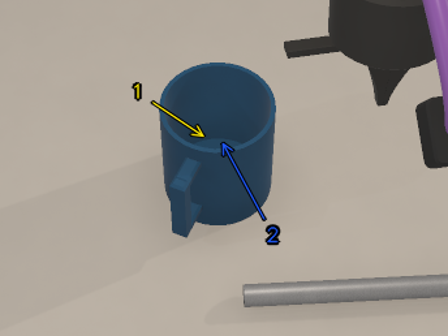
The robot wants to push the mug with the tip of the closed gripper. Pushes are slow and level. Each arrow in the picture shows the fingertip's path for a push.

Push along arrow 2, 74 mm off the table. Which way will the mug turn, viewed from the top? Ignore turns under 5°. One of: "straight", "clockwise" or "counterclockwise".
straight
